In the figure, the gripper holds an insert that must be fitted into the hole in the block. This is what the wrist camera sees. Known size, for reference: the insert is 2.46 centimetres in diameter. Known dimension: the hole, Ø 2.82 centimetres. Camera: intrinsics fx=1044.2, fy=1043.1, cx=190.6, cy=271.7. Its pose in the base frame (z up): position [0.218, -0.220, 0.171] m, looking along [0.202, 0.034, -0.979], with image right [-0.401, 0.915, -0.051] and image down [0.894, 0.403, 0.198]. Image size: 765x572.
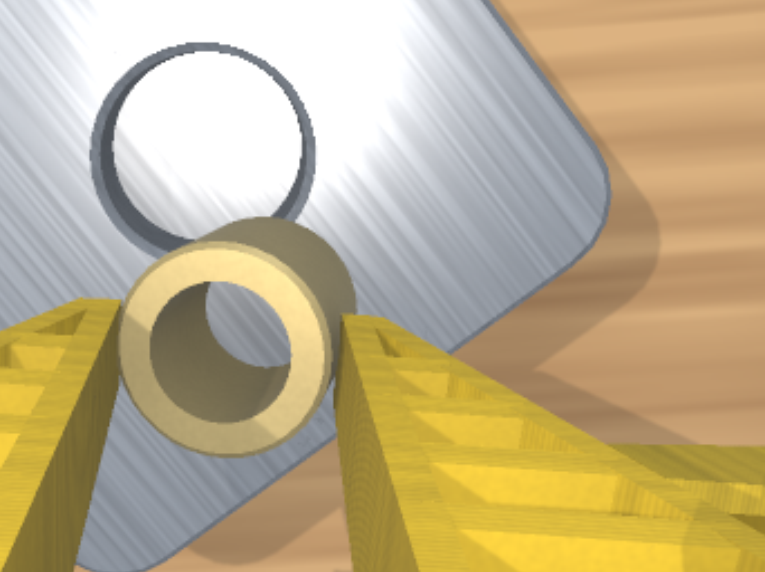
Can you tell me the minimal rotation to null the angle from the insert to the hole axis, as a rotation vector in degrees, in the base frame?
[-12, -3, 0]

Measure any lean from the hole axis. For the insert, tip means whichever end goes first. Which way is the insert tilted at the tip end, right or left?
Right

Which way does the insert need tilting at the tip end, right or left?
Left

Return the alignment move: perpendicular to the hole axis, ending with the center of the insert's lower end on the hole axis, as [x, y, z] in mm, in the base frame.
[-14.5, -15.6, 0.0]

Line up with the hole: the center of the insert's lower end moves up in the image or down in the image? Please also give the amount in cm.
1.95 cm up

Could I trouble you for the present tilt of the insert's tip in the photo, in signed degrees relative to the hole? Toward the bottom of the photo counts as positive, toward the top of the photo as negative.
+2°

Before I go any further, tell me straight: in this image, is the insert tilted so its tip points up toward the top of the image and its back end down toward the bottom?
No

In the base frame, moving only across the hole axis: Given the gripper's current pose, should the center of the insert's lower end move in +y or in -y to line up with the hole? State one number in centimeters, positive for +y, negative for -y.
-1.56

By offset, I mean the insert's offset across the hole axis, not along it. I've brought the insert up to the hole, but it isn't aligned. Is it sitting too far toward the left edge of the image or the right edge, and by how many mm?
The right edge, 8.5 mm

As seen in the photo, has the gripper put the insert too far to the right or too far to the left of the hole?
It has put it too far to the right.

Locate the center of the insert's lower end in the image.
[264, 308]

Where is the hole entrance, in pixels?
[202, 157]

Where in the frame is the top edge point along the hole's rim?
[202, 51]

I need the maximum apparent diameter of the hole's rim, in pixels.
209

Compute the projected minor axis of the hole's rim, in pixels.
207

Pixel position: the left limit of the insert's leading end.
[175, 303]

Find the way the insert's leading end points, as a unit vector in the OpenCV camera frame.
[0.26, -0.16, 0.95]

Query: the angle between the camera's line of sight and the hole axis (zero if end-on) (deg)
6

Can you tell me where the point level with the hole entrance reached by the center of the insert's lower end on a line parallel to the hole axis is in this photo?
[263, 299]

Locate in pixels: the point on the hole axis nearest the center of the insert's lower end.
[200, 161]
